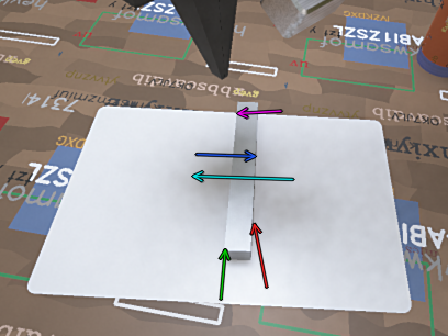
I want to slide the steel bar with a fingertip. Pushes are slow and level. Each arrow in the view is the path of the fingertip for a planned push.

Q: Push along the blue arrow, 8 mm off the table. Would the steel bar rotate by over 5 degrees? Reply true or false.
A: true
